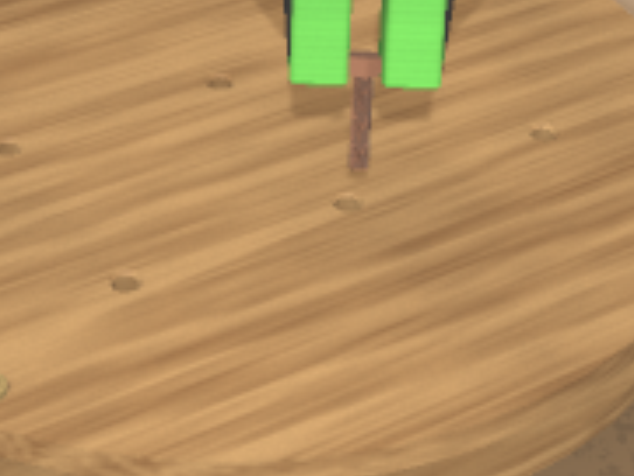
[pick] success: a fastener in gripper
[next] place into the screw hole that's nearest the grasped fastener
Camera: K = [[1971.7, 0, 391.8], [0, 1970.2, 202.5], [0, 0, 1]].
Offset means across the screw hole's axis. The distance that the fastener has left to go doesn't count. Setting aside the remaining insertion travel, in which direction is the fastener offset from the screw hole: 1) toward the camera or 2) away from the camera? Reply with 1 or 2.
1
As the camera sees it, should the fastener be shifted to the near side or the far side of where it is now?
the far side
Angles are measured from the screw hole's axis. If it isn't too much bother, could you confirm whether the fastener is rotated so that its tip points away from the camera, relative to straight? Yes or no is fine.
No
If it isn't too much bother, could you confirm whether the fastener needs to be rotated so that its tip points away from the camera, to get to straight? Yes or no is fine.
Yes
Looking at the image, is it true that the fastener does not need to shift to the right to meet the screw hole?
Yes
